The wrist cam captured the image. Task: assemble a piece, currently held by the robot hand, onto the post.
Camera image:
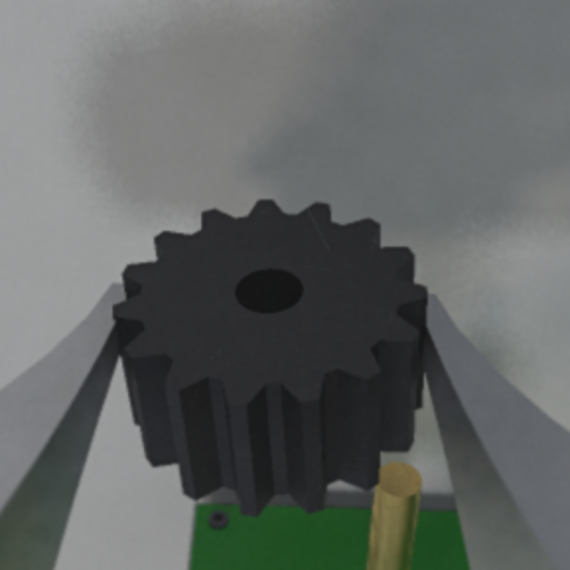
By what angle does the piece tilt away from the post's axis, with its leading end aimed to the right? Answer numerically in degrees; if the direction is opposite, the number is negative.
4

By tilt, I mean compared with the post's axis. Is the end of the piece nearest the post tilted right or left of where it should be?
right

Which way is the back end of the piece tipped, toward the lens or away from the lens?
Toward the lens

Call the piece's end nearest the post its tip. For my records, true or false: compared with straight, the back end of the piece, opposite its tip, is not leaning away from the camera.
True
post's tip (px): (399, 479)
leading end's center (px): (277, 399)
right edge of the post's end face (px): (422, 481)
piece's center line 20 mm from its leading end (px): (269, 299)
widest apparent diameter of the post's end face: 46 px
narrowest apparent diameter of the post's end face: 34 px
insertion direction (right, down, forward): [-0.01, 0.80, 0.60]
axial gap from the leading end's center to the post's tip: 15 mm
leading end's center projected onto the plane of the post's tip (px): (275, 467)
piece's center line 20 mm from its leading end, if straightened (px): (279, 296)
